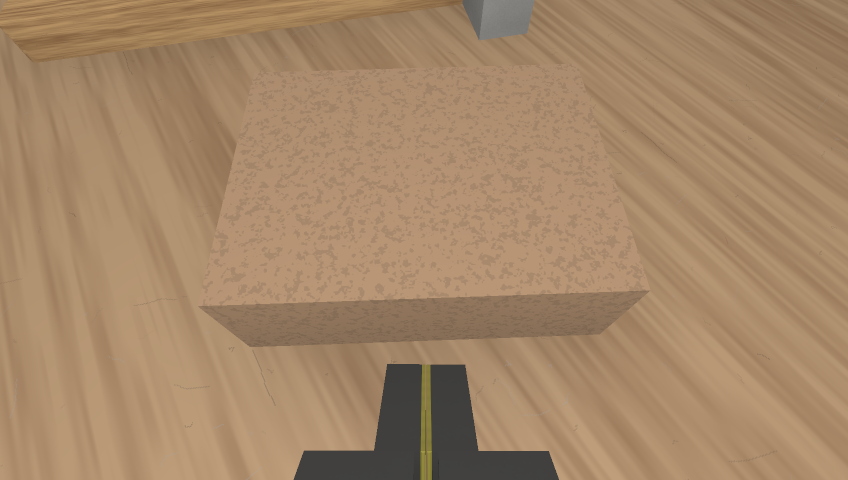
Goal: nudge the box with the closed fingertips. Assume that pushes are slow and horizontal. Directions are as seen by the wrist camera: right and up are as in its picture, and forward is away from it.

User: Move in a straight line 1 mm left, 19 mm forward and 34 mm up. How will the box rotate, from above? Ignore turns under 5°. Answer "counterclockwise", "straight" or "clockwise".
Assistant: straight

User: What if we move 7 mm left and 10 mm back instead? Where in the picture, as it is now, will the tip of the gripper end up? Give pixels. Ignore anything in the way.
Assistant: (391, 414)

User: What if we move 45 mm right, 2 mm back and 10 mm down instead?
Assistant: (622, 445)

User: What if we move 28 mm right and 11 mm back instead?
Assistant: (559, 418)

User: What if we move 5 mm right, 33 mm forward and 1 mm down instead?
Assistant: (440, 362)
